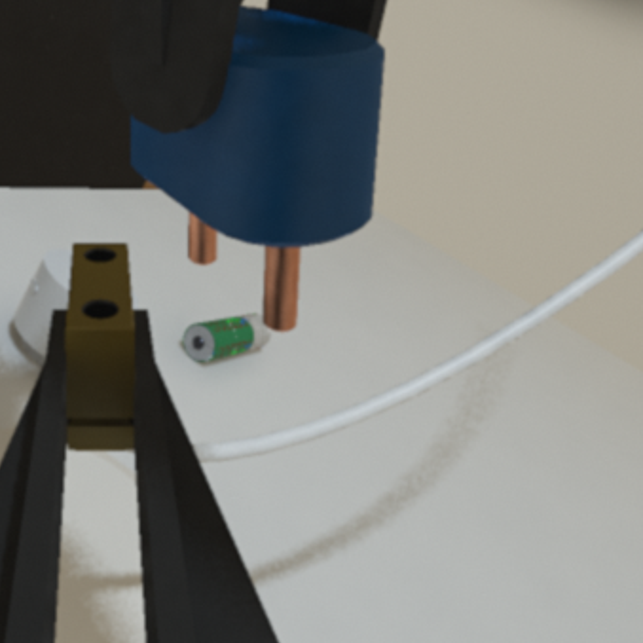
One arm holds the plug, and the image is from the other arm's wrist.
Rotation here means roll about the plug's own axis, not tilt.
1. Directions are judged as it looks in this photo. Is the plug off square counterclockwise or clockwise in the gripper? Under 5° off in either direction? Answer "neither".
clockwise

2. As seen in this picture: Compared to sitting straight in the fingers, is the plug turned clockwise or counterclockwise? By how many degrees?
clockwise, 16°

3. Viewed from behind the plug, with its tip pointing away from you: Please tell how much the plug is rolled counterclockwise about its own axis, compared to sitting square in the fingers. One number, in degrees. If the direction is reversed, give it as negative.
-16

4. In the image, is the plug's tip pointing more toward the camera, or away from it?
away
